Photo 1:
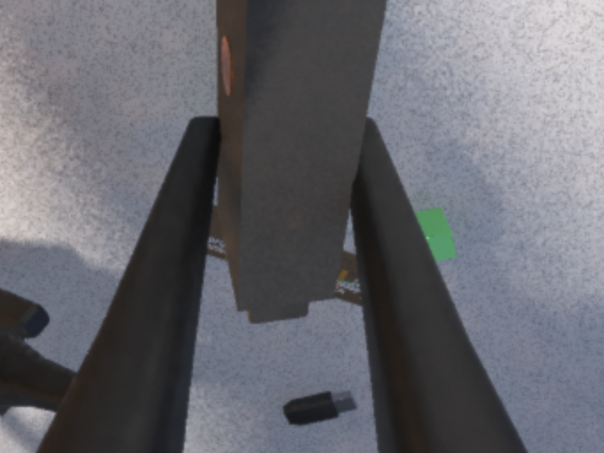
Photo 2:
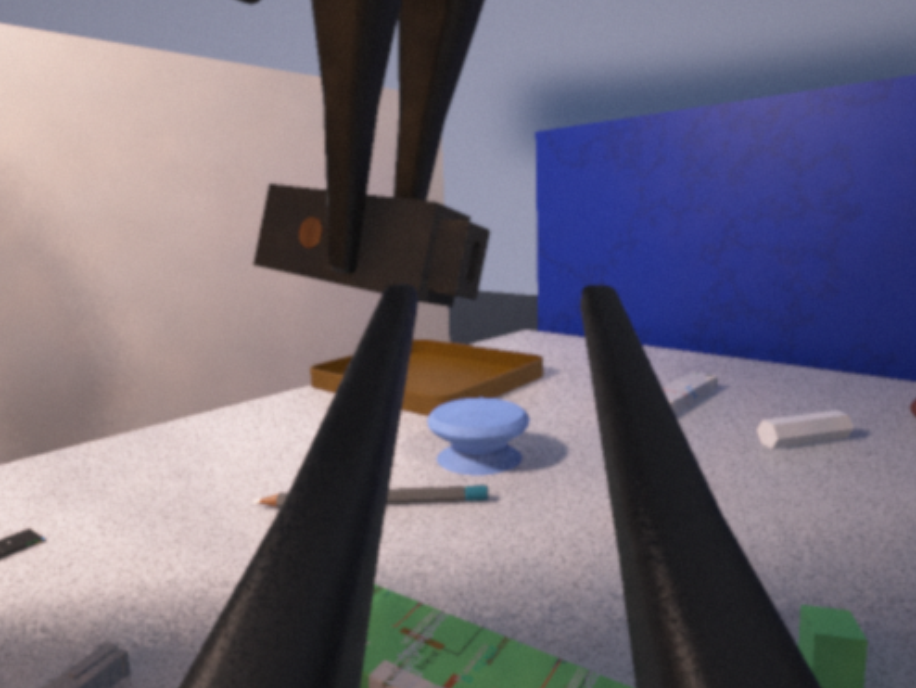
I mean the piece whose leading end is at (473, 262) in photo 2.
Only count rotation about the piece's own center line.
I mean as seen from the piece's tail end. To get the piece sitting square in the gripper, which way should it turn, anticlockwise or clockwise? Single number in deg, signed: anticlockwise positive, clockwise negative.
-13.5
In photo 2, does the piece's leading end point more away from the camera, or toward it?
toward
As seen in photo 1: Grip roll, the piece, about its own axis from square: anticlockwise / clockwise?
anticlockwise
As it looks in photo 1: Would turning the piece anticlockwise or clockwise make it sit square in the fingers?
clockwise
